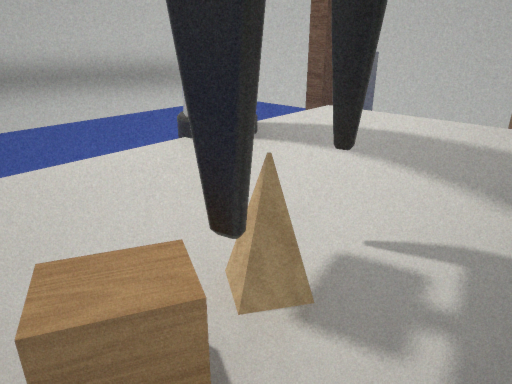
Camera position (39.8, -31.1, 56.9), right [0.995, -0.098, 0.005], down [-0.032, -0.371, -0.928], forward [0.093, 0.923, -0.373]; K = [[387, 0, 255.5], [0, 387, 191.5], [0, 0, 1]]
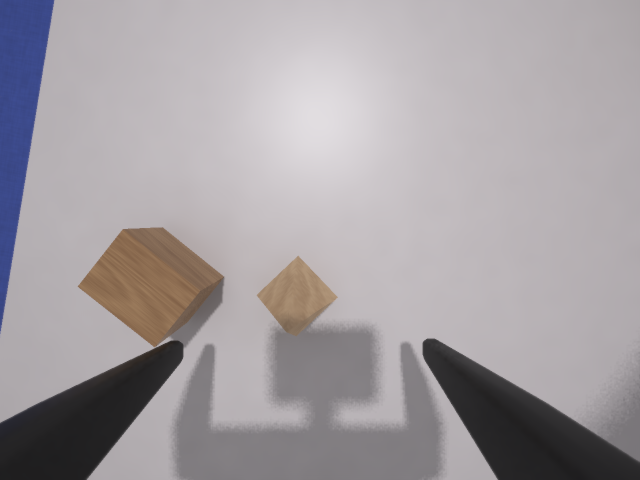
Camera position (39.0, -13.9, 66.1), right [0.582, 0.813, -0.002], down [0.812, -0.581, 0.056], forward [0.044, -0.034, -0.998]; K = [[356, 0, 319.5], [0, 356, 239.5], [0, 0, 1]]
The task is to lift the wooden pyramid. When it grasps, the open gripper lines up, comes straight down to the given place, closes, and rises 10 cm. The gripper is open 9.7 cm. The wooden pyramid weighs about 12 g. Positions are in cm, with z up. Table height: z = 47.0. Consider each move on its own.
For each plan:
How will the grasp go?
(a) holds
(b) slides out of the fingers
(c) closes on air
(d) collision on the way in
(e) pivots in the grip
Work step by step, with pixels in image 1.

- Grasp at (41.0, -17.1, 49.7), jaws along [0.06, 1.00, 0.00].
Open fingertips: (249, 185) and (257, 304)
Their height above the table: 2.7 cm
Way in: clear.
The fingers overlap it by 2.8 cm from their tips.
Width at the pads: 1.7 cm
Once gripped, the pads press on it about 15° from head-on.
Weight: about 12 g
Center of mass: (267, 254), 0.5 cm horizontally from the middle of where it's gripped
The pads can hold that.
Answer: a

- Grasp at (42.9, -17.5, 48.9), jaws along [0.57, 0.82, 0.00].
Open fingertips: (235, 317) and (336, 206)
Their height above the table: 1.9 cm
Way in: clear.
The fingers overlap it by 2.3 cm from their tips.
They meet a corner or a slope.
That's too steep for friction to hold.
Answer: b

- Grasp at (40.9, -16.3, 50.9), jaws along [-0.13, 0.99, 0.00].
Open fingertips: (228, 159) and (281, 251)
Their height above the table: 3.9 cm
Way in: clear.
The fingers overlap it by 1.7 cm from their tips.
Width at the pads: 1.1 cm
Once gripped, the pads press on it about 15° from head-on.
Weight: about 12 g
Center of mass: (267, 254), 0.4 cm horizontally from the middle of where it's gripped
The pads can hold that.
Answer: a
